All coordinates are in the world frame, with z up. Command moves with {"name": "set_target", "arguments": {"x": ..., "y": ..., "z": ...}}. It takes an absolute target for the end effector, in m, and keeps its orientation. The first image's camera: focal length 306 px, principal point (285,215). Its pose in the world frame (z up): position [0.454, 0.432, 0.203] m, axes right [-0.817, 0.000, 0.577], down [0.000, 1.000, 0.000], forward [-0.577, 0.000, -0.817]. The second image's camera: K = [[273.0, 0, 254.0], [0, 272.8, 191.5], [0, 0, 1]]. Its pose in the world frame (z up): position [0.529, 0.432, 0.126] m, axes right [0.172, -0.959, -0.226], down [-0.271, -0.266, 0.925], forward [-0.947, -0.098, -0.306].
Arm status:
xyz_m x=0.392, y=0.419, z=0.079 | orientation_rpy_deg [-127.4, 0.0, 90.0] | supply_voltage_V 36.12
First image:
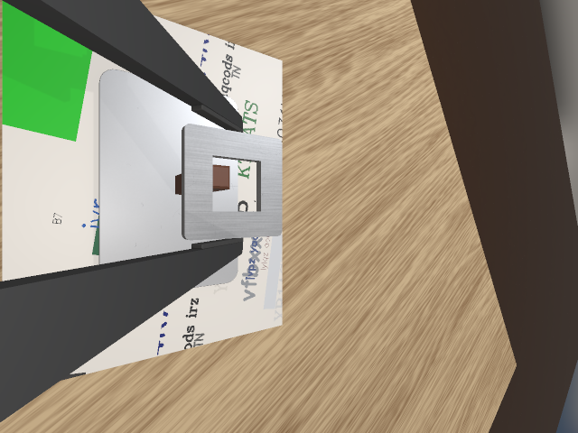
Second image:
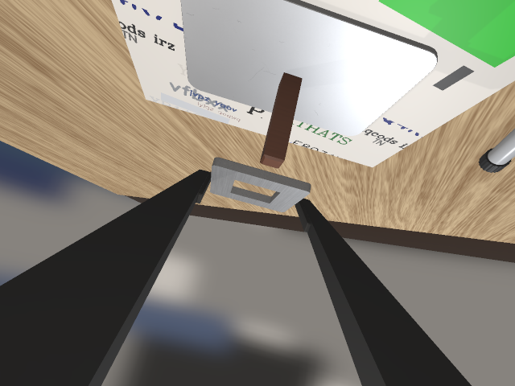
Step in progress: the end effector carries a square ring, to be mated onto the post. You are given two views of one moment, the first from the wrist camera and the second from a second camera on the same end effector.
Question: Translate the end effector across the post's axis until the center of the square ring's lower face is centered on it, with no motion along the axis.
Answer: {"name": "set_target", "arguments": {"x": 0.392, "y": 0.413, "z": 0.079}}
